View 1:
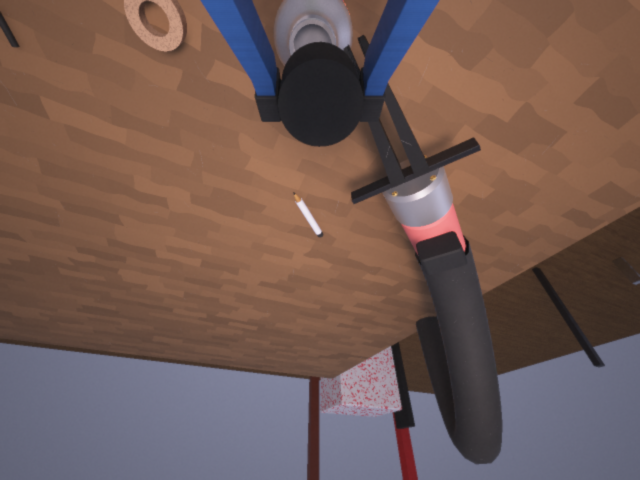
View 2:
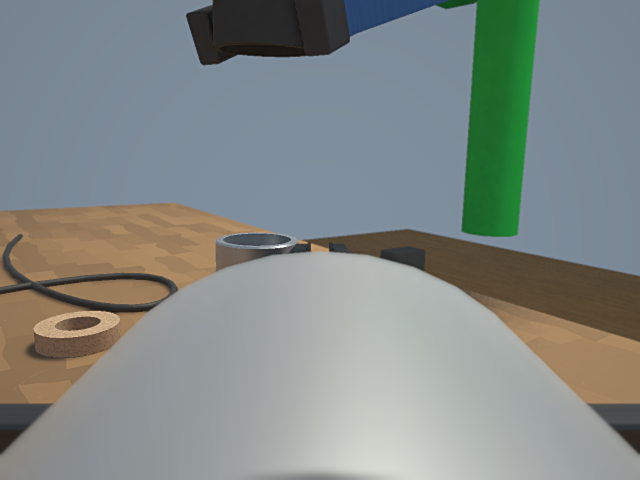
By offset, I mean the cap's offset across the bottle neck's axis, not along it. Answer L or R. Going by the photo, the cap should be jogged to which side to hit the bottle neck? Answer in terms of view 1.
L
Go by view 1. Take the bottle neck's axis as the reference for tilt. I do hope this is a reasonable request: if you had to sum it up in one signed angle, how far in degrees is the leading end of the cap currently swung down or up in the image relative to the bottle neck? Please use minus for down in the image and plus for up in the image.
+2°
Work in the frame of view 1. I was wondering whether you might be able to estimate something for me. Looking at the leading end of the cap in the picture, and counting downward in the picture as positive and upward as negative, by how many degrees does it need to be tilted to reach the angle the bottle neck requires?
+2°
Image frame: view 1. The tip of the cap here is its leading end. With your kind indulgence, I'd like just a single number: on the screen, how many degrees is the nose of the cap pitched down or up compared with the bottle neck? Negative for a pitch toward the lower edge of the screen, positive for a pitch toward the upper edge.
+2°
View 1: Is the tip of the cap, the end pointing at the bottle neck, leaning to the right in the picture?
No
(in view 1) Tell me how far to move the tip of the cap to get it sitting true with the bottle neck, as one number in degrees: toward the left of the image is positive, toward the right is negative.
-2°
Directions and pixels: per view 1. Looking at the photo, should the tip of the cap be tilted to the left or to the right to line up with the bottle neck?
To the right.
